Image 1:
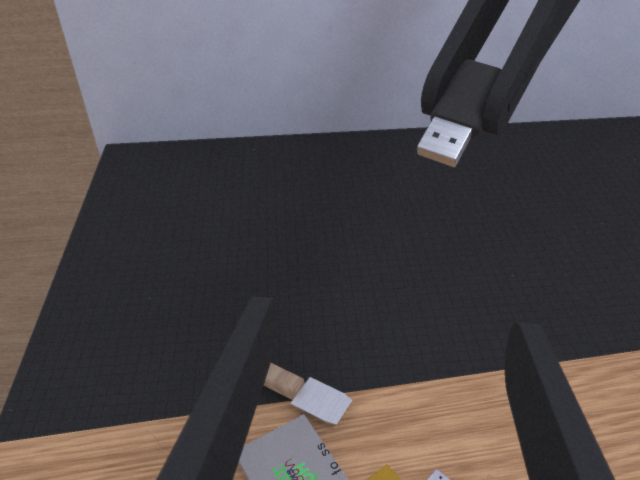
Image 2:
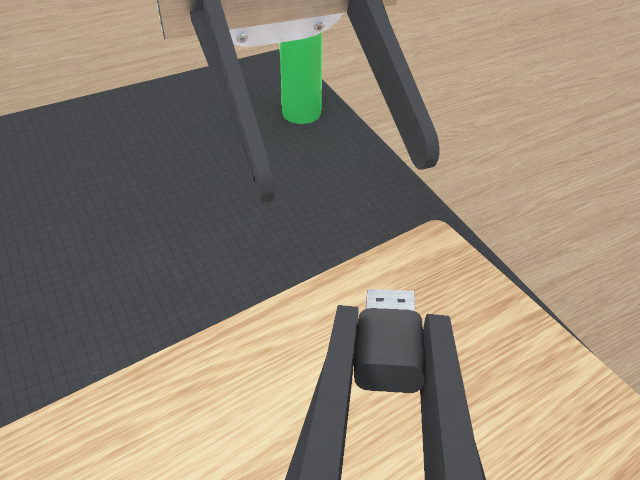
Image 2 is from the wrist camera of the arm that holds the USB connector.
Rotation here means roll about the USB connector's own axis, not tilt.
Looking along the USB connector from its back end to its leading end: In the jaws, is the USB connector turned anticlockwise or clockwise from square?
Anticlockwise
